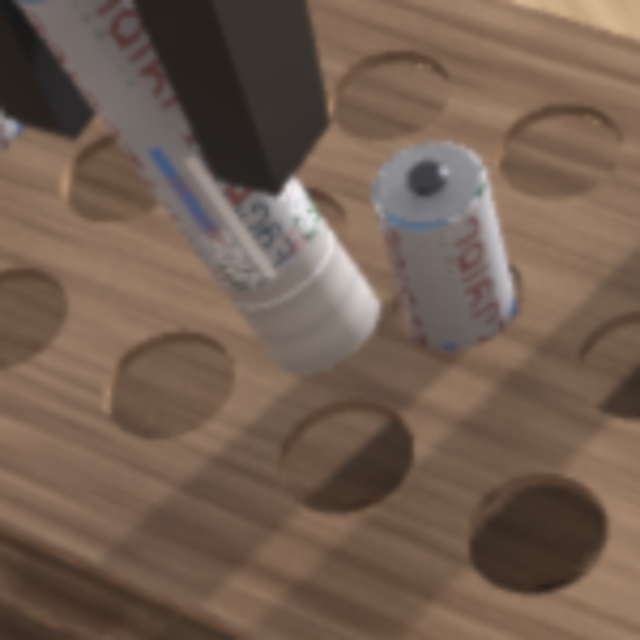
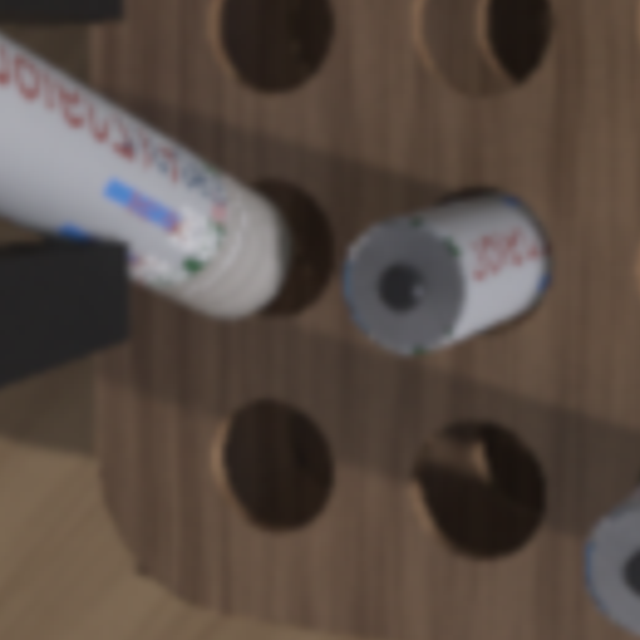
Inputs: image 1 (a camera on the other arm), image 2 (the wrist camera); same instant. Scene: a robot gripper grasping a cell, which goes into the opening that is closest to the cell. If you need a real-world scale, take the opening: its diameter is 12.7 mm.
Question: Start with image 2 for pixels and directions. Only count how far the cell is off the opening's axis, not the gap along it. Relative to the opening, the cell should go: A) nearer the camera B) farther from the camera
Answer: B
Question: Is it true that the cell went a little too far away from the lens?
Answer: No
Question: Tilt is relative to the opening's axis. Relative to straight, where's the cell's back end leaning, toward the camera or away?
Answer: It's leaning toward the camera.
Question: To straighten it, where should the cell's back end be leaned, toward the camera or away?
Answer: It should be leaned away from the camera.
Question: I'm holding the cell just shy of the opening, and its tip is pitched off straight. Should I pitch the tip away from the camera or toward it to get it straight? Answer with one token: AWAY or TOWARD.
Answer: TOWARD
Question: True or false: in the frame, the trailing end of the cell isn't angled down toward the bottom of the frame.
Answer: True
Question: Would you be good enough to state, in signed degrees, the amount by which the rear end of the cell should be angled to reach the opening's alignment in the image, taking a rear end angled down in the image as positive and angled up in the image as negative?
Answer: +20°
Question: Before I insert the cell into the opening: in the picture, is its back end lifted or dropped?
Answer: Lifted
